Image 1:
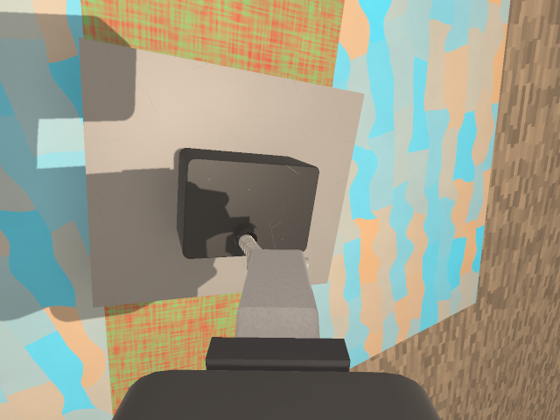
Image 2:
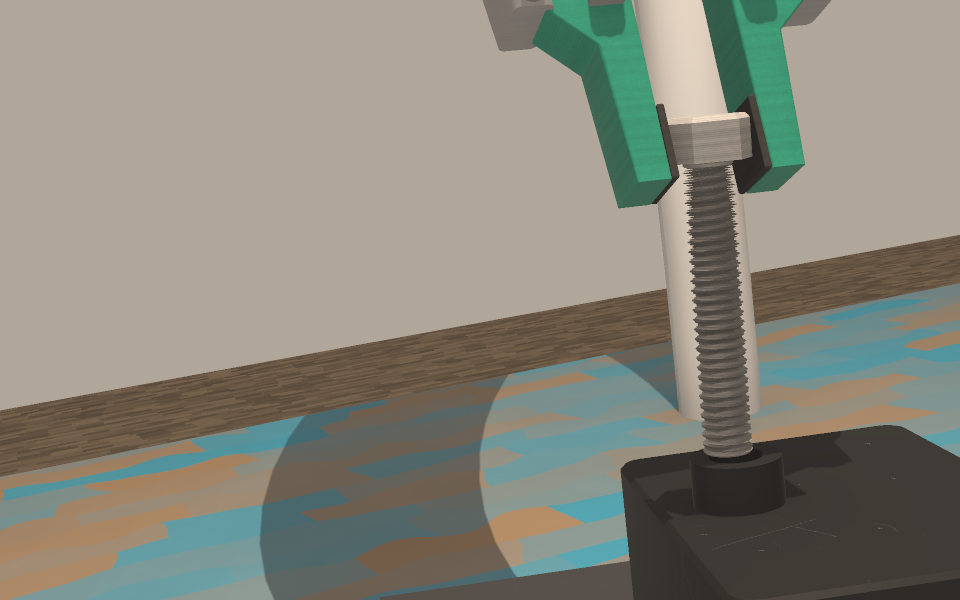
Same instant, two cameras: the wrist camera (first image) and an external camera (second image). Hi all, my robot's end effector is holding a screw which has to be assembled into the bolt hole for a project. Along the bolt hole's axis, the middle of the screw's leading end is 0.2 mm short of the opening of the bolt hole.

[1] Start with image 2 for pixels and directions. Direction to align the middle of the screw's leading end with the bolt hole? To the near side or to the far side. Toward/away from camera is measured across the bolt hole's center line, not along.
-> Near side
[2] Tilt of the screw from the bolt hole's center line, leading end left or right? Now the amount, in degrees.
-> 1.0° left
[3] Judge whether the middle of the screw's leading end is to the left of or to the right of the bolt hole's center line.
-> Left
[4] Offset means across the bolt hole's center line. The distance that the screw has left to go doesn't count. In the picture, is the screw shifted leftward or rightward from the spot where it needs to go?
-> It's shifted leftward.
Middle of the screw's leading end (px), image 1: (245,241)
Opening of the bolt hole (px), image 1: (249,240)
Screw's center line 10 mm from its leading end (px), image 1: (250,247)
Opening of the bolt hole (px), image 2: (735,455)
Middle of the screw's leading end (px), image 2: (728,451)
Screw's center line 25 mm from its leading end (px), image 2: (719,327)
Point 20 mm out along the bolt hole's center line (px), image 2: (726,355)
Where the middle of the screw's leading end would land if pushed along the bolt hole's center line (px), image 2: (728,452)
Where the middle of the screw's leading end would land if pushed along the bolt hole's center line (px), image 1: (245,241)
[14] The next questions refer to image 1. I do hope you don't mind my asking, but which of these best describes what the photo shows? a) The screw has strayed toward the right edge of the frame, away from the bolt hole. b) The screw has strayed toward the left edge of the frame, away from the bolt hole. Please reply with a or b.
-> b
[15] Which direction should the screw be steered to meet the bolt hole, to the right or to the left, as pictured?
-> It should be steered to the right.
